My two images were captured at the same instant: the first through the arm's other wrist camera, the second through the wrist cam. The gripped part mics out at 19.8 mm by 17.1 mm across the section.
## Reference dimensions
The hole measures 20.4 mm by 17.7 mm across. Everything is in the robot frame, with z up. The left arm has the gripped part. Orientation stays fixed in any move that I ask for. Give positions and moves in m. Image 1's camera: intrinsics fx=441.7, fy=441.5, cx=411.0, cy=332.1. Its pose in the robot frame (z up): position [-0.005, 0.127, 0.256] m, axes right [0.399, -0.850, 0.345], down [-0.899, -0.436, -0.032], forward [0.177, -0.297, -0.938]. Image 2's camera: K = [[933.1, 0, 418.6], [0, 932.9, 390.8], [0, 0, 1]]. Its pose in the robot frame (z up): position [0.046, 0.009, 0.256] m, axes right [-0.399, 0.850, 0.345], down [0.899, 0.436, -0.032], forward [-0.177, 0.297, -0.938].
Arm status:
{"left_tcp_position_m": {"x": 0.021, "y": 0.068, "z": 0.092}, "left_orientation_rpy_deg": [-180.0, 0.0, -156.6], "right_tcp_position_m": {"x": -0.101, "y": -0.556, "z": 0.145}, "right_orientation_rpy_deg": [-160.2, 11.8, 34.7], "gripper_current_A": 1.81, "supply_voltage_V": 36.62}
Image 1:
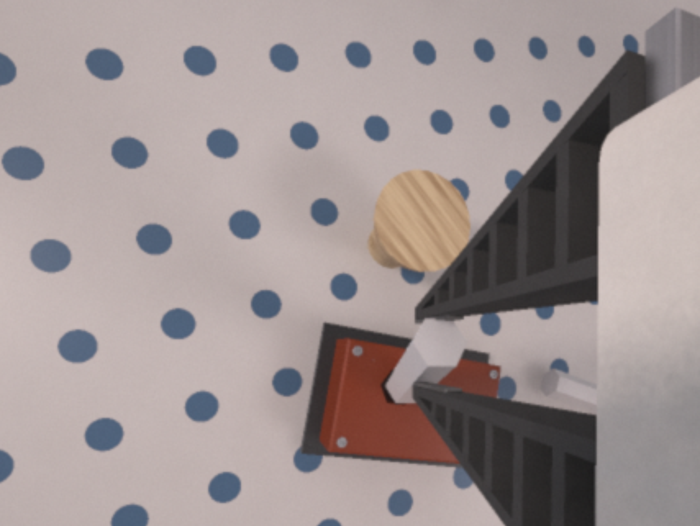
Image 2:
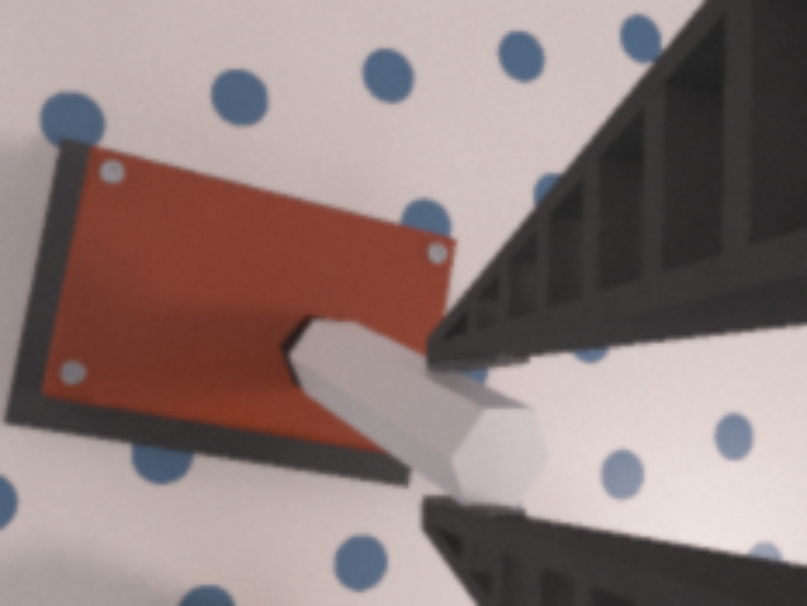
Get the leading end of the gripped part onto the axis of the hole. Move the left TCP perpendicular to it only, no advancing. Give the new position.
{"x": 0.020, "y": 0.068, "z": 0.092}
